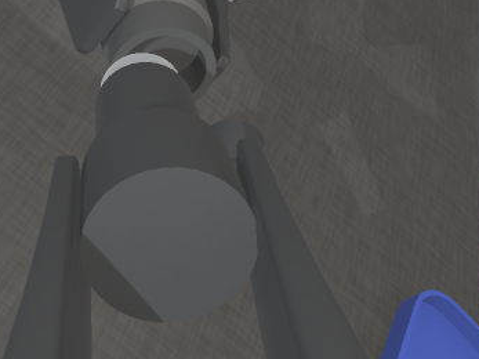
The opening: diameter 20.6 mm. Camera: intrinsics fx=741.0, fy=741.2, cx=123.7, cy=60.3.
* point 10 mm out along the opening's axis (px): x=168, y=98
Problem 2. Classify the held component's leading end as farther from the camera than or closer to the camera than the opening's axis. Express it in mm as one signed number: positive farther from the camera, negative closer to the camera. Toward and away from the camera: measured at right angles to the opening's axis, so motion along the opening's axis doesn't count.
-2.6
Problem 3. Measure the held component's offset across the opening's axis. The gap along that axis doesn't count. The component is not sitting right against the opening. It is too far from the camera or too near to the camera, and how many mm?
Too near to the camera, by 2.6 mm.
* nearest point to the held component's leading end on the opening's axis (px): x=167, y=95
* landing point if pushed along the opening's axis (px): x=137, y=66
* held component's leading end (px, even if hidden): x=141, y=90
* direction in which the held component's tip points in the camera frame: [-0.05, -0.33, 0.94]
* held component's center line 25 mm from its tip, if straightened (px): x=152, y=170
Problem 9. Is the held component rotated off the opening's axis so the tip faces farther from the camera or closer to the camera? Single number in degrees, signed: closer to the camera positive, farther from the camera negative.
-18.0
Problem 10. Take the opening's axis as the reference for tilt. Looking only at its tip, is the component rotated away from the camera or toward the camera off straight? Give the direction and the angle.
Away from the camera, 18.0°
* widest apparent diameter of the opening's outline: 87 px
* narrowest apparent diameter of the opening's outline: 68 px
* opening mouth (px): x=163, y=71
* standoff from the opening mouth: 8.8 mm
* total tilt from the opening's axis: 18.0°
